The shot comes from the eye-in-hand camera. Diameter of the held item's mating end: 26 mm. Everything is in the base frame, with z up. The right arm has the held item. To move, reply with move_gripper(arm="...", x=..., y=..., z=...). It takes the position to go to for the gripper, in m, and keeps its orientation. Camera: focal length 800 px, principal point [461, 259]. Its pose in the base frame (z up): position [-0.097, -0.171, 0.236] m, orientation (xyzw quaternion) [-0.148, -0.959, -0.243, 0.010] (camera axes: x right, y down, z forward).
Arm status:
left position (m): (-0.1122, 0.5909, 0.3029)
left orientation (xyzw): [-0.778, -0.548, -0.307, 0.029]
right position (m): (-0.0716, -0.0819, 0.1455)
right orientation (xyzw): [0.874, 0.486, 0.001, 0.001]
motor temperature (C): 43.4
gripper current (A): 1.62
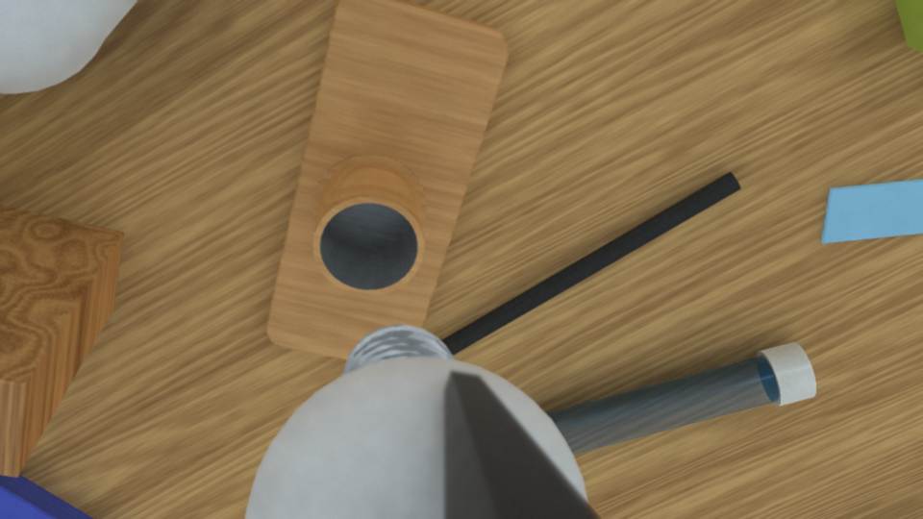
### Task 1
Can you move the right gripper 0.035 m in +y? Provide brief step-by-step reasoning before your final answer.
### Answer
Now at (-0.0716, -0.0819, 0.1455)
Move by (0.0000, 0.0350, 0.0000)
x: -0.0716 + 0.0000 = -0.0716
y: -0.0819 + 0.0350 = -0.0469
z: 0.1455 + 0.0000 = 0.1455
=> move_gripper(arm="right", x=-0.0716, y=-0.0469, z=0.1455)
